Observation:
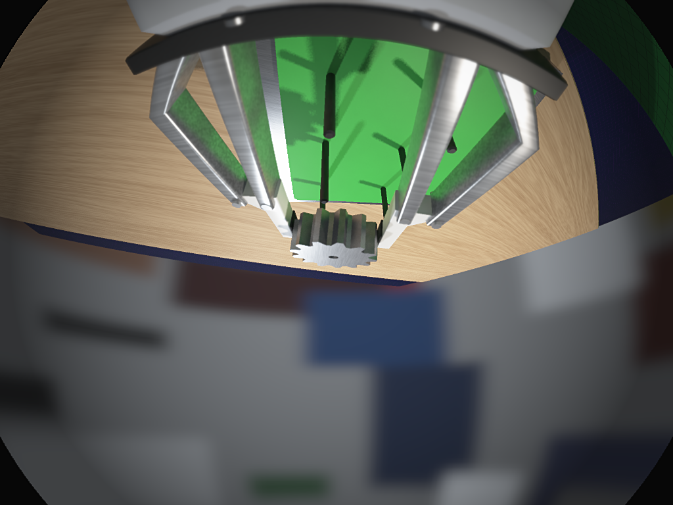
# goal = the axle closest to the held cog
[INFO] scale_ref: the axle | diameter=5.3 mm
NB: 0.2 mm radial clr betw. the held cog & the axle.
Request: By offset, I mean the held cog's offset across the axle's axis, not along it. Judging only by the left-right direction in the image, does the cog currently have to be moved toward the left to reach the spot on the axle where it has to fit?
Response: Yes
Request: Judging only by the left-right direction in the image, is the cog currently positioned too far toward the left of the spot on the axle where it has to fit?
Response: No
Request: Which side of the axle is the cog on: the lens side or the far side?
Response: the lens side
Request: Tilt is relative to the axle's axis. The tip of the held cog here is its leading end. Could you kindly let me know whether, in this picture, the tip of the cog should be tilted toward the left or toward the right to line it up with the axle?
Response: The tip should be tilted toward the left.
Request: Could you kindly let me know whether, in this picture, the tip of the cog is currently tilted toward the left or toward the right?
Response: The tip is tilted toward the right.
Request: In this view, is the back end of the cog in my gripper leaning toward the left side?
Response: Yes
